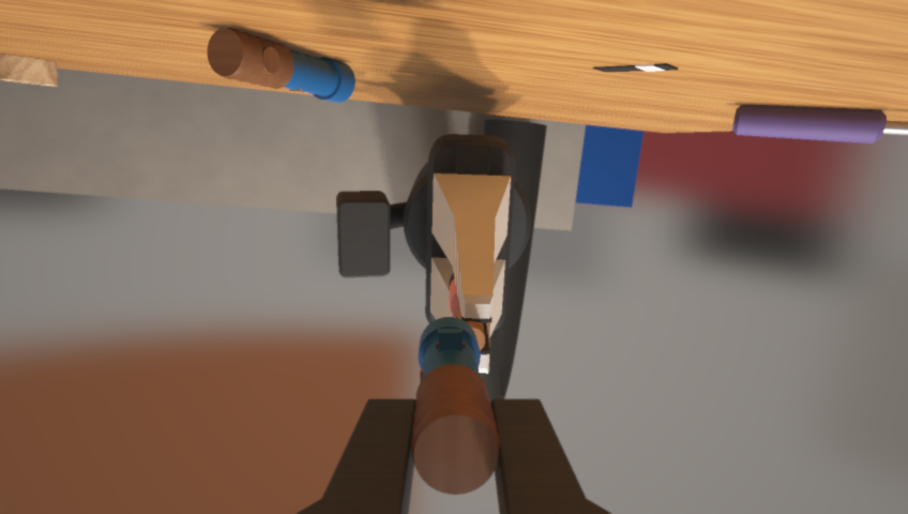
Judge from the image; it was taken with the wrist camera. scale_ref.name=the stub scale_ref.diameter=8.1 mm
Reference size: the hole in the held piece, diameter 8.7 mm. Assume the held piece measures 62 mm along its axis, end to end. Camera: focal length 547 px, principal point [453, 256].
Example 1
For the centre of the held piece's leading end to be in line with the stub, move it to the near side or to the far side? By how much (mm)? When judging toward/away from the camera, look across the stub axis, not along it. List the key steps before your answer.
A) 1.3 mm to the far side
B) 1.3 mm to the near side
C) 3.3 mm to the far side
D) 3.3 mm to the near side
Leading end at [448, 344], stub at [471, 340]
Gap along the axis ≈ 11.3 mm
Pushed straight on, it lands at [448, 330]
Its miss has a component of 10.5 px to the near side
Scale that way ≈ 3.18 px/mm
Offset = 10.5 / 3.18 = 3.3 mm
Answer: C
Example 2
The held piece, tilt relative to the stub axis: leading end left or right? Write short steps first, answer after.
Leading end at [448, 344]
50 mm back along its center line: [454, 424]
If it were straight, that would be at [446, 443]
The difference has a component of 8.7 px right
At about 5.34 px/mm, that's 8.7 / 5.34 = 1.6 mm
Its tail end leans asin(1.6 / 50) = 2° that way, so its leading end points left
Answer: Left
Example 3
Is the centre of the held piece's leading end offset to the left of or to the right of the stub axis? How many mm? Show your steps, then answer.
Leading end at [448, 344], stub at [471, 340]
Gap along the axis ≈ 11.3 mm
Pushed straight on, it lands at [448, 330]
Its miss has a component of 22.5 px left
Scale that way ≈ 3.36 px/mm
Offset = 22.5 / 3.36 = 6.7 mm
Answer: Left, 6.7 mm
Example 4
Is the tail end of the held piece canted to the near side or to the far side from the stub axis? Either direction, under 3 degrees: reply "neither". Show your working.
Leading end at [448, 344]
50 mm back along its center line: [454, 424]
If it were straight, that would be at [446, 443]
The difference has a component of 18.6 px to the near side
At about 4.86 px/mm, that's 18.6 / 4.86 = 3.8 mm
Its tail end leans asin(3.8 / 50) = 4° that way, so its leading end points to the far side
Answer: Near side
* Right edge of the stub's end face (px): [485, 340]
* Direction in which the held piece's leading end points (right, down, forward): [-0.03, -0.14, 0.99]
